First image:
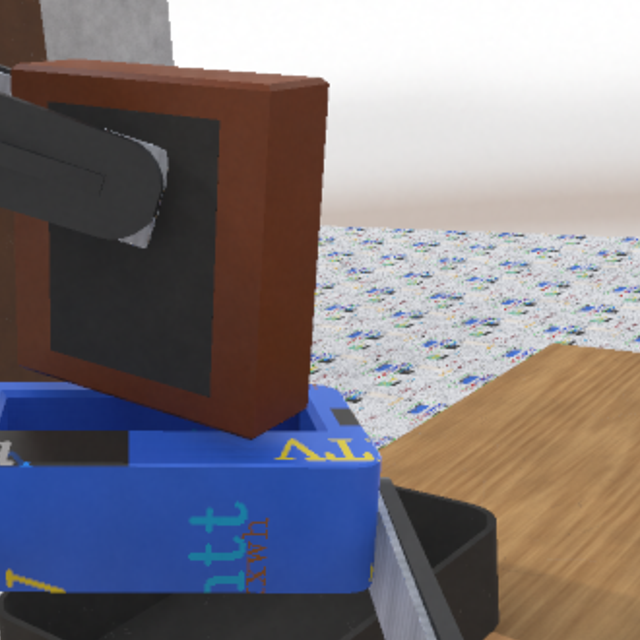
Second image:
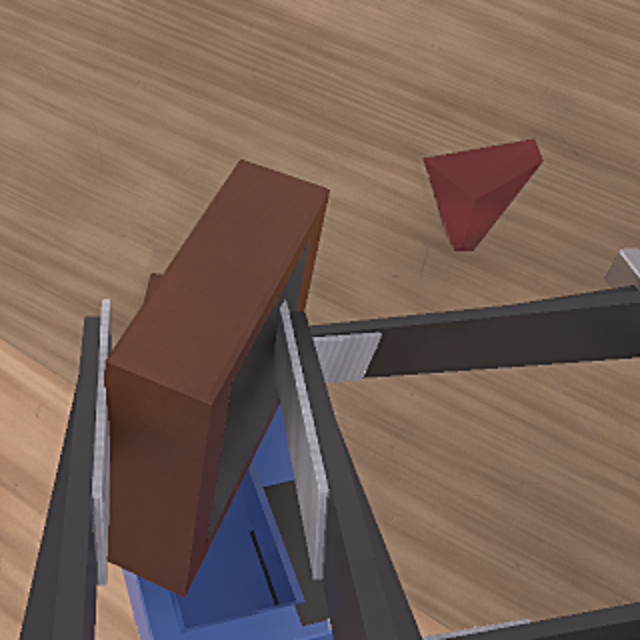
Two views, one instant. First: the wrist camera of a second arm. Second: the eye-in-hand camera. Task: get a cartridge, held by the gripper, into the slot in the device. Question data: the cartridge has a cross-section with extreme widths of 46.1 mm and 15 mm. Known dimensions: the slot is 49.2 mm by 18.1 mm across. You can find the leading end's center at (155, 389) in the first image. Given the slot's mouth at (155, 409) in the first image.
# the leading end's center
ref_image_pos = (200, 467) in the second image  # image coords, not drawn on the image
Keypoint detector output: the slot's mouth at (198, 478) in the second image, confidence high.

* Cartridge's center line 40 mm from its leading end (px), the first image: (160, 134)
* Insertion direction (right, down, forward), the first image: [-0.01, 0.97, 0.25]
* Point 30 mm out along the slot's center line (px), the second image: (201, 368)
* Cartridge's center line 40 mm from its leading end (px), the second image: (222, 308)
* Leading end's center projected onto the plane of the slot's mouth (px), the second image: (200, 478)
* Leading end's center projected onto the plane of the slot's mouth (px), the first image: (155, 409)
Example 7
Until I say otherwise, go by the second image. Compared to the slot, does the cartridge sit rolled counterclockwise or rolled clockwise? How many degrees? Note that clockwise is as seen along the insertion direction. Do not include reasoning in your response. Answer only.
Clockwise, 40 degrees
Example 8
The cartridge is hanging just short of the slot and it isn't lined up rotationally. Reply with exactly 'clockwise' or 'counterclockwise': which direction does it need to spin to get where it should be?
counterclockwise
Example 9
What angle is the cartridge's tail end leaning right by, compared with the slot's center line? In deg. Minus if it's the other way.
4
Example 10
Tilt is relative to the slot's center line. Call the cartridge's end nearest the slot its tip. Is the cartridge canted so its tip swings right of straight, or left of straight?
Left
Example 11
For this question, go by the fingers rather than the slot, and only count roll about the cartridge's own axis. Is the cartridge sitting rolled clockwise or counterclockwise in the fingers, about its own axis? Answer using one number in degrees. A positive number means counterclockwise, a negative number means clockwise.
-27
